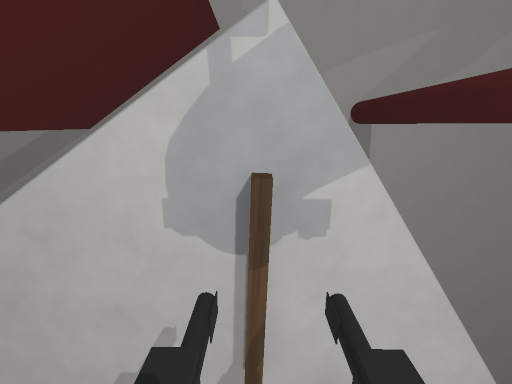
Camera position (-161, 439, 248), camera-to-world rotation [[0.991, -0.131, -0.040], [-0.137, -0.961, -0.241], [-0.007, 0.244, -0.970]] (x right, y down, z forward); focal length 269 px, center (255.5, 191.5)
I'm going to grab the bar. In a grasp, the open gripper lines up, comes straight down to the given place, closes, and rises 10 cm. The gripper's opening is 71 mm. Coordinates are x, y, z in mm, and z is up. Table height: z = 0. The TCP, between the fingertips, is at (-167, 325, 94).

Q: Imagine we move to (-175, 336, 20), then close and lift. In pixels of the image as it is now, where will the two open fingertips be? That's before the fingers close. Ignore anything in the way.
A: (219, 241) and (296, 241)

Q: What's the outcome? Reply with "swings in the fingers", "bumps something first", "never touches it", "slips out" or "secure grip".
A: secure grip

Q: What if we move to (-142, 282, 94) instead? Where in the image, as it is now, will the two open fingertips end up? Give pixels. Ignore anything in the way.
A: (264, 351) and (367, 352)

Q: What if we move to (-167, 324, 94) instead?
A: (218, 304) and (325, 305)

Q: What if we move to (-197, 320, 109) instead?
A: (167, 331) and (283, 332)

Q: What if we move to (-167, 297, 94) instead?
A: (224, 337) and (328, 338)

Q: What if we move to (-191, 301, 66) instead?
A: (198, 308) and (288, 309)

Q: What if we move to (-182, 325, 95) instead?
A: (194, 305) and (302, 306)

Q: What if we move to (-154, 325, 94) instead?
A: (237, 299) and (345, 300)

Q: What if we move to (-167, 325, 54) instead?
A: (224, 269) and (313, 270)
